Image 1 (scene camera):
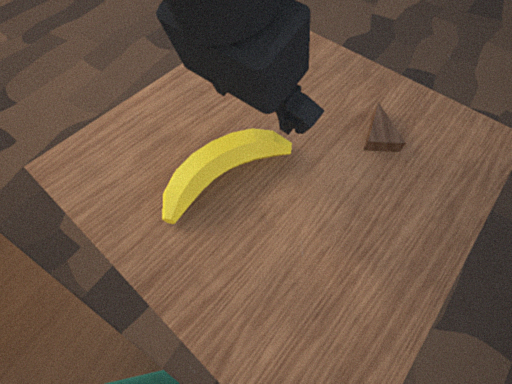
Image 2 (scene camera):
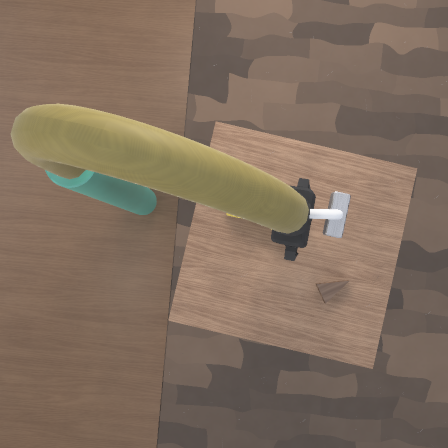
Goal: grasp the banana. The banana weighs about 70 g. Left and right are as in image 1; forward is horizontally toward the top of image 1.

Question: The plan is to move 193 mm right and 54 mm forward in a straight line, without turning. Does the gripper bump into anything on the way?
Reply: No.
